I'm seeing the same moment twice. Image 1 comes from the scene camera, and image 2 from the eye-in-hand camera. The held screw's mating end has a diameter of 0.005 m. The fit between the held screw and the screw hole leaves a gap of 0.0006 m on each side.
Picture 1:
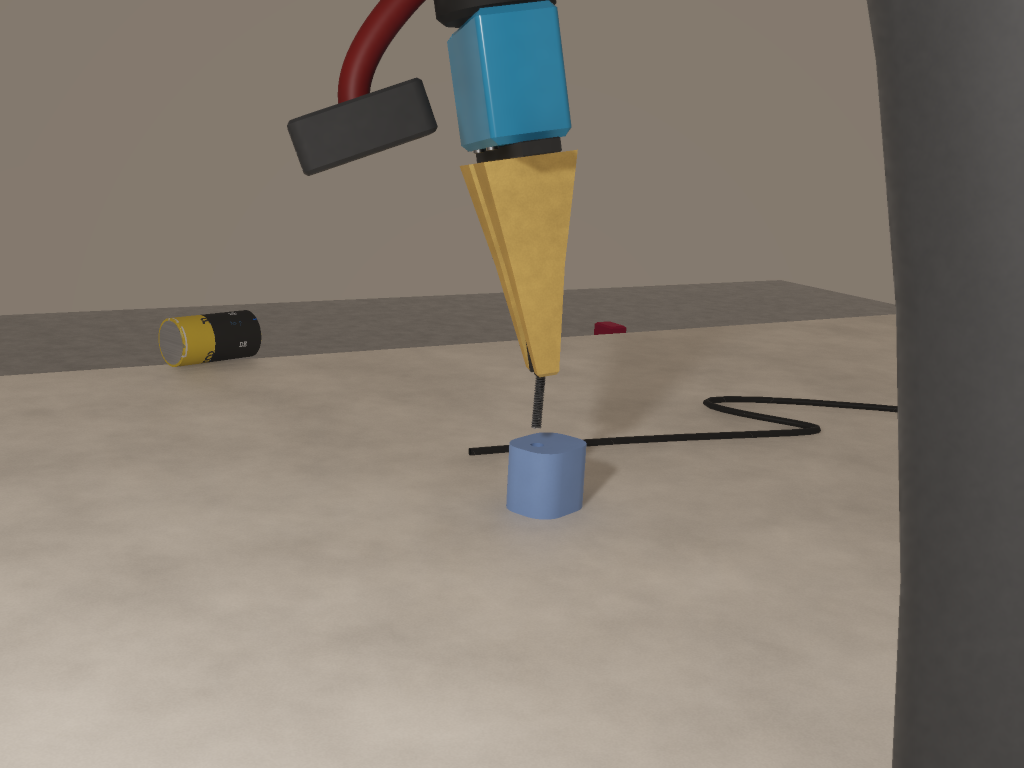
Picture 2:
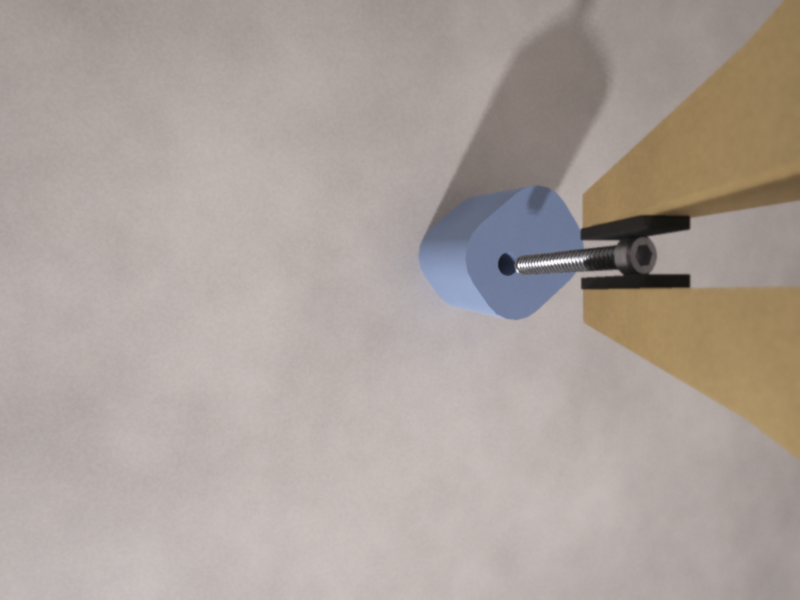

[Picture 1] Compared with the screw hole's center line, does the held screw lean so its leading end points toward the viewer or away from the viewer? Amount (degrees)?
toward, 5 degrees
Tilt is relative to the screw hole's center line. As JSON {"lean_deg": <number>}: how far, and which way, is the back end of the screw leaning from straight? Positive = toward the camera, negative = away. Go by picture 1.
{"lean_deg": -5}
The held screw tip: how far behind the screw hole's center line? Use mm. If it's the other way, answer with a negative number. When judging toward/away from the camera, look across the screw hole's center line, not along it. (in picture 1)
-0.3
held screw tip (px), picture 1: (536, 427)
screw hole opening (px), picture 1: (537, 444)
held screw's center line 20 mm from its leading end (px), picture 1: (539, 384)
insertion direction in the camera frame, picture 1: [-0.05, 0.97, 0.23]
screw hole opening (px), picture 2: (508, 264)
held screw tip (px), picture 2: (522, 265)
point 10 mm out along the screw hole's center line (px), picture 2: (530, 265)
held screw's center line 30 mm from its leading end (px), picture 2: (613, 257)
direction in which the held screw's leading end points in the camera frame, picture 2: [-0.40, -0.01, 0.92]
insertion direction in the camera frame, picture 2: [-0.35, -0.09, 0.93]
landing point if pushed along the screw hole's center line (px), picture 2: (504, 264)
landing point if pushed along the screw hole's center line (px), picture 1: (535, 444)
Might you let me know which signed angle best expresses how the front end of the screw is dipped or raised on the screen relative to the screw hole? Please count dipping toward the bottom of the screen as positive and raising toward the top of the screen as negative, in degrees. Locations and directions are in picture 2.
+5°
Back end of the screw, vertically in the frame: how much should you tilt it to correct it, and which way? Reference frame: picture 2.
5°, down
